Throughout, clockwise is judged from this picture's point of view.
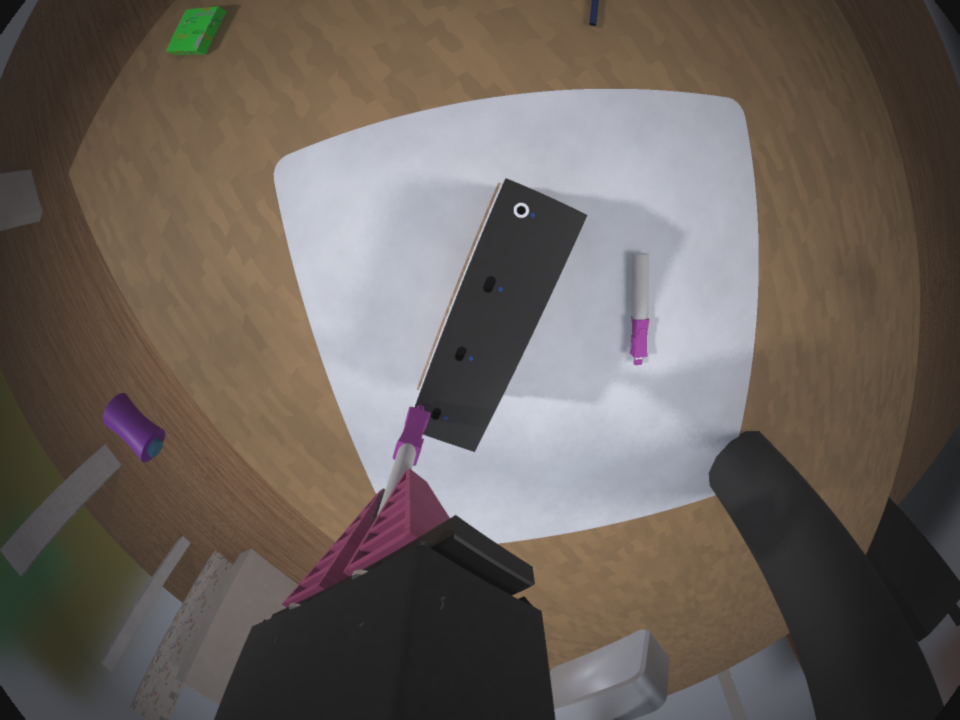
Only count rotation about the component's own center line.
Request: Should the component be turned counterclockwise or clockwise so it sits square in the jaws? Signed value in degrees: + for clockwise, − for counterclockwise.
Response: 28
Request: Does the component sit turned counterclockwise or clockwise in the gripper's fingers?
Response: counterclockwise
